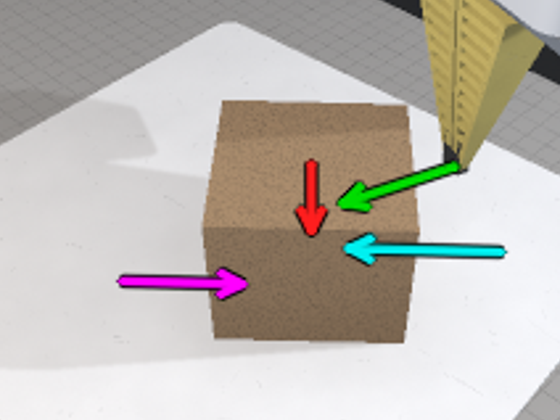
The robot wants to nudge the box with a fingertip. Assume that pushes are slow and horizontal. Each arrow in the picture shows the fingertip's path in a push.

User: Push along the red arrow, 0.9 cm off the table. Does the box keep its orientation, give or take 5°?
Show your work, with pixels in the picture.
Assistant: The push goes from (311, 164) to (311, 231).
In the picture, it goes mostly down.
The center of mass is at (312, 220). Projected to the push's height, it's at (311, 260).
The push's line passes through the center of mass.
Pushing down, through the center of mass, slides it with almost no turn.
Answer: Yes.
